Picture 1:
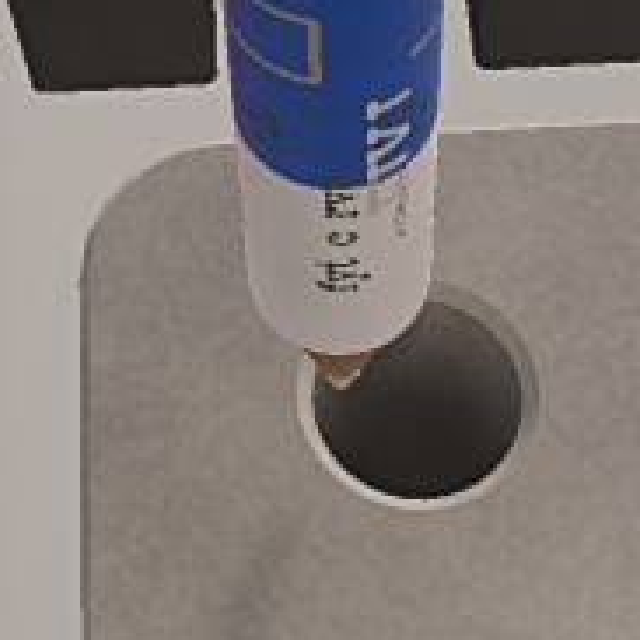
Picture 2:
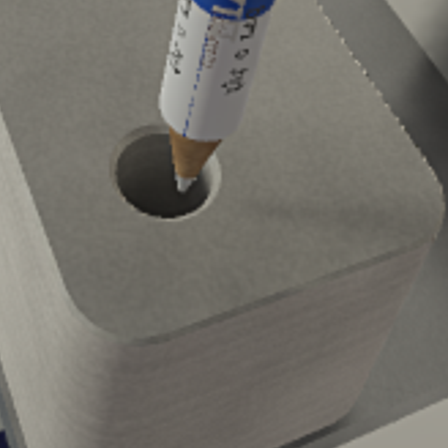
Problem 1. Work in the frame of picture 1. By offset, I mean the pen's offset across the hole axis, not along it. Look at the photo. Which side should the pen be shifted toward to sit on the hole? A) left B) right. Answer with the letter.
B

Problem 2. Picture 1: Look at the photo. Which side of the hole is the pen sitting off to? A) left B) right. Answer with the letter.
A

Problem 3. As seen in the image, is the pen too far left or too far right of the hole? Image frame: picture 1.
Too far left
